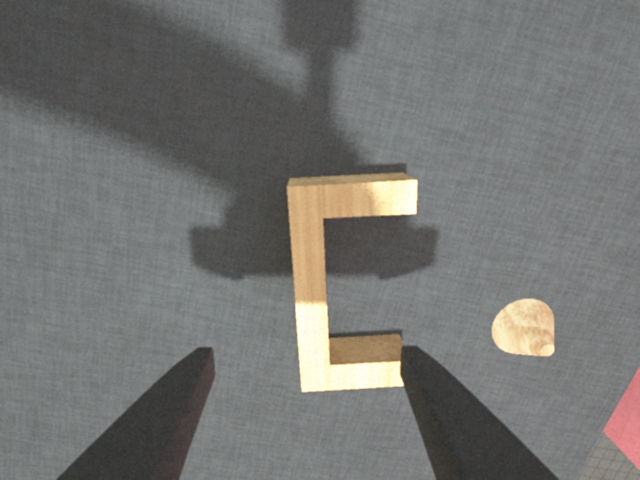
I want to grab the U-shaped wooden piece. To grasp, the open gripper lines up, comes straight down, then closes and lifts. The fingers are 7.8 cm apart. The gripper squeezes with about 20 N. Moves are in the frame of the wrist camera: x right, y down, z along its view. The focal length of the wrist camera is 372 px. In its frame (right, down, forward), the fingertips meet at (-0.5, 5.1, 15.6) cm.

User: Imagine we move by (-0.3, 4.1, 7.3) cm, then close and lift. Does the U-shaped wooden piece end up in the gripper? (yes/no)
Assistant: no

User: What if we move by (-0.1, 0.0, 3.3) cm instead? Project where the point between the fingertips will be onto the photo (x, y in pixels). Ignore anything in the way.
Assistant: (307, 339)

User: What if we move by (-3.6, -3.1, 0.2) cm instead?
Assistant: (222, 285)
